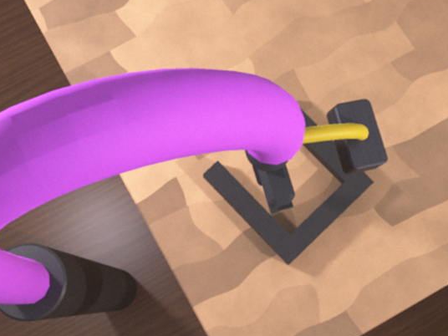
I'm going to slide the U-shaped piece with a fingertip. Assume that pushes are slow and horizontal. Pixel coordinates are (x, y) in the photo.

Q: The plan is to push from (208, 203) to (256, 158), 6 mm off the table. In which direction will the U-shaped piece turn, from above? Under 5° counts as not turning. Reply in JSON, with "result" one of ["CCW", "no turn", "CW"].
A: {"result": "CW"}
